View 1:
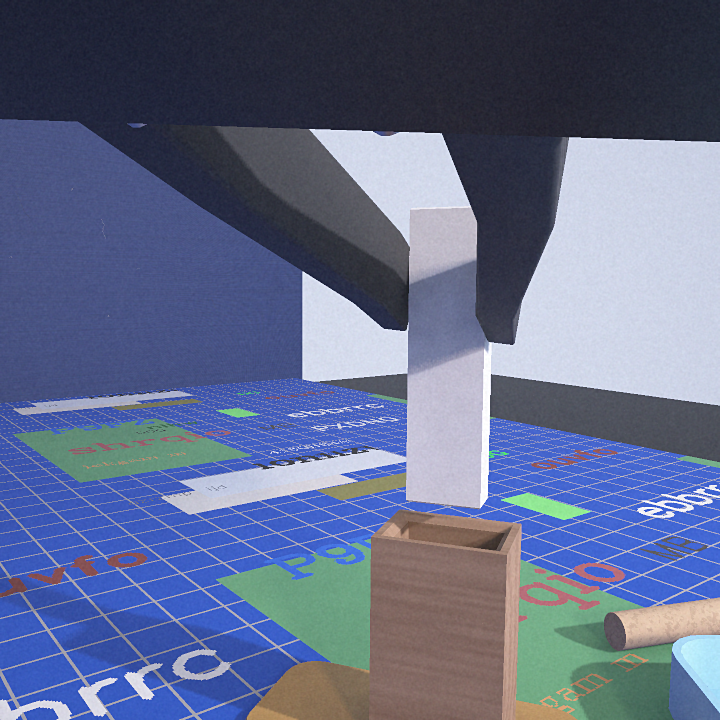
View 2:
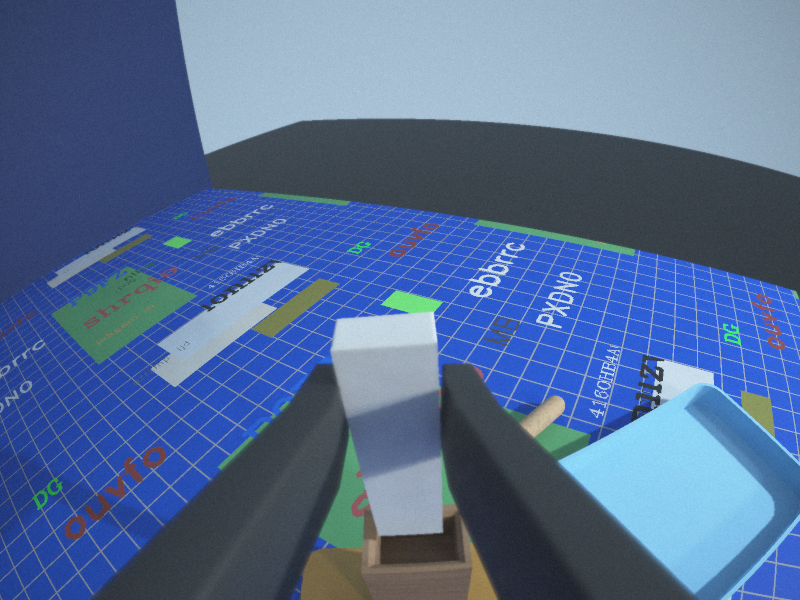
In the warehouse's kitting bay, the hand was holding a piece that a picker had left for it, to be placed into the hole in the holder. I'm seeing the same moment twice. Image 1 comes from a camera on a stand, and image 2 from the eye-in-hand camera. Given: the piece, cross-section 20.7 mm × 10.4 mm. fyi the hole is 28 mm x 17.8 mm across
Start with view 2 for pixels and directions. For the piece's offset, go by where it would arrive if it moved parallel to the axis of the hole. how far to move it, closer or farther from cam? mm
closer, 3.0 mm
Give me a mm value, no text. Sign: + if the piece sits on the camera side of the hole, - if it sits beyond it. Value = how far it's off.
-3.0
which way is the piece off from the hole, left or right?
left
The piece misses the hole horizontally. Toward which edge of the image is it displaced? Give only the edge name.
left
